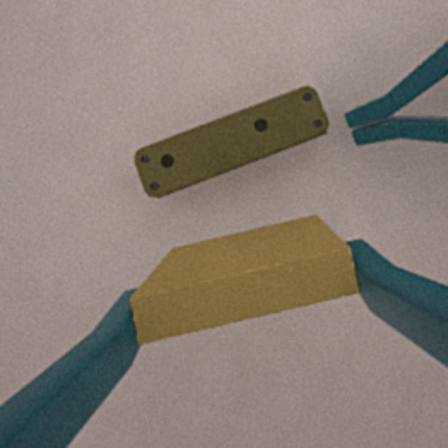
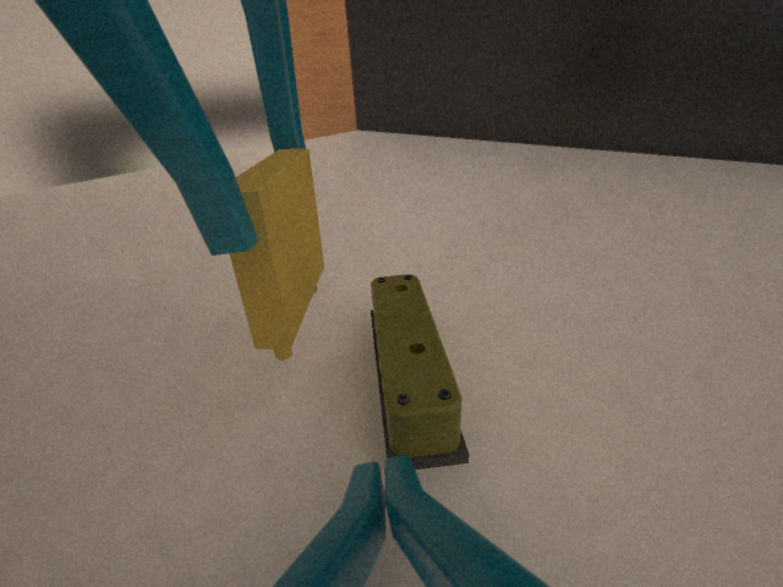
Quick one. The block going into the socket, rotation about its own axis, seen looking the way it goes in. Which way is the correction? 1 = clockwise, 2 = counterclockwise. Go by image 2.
2
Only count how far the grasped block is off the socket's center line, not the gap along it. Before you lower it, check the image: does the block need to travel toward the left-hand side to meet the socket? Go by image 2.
No
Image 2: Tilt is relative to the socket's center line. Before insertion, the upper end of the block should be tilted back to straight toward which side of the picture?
Left
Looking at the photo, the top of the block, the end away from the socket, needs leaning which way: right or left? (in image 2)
left
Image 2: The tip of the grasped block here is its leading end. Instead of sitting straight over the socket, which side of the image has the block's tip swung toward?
Left
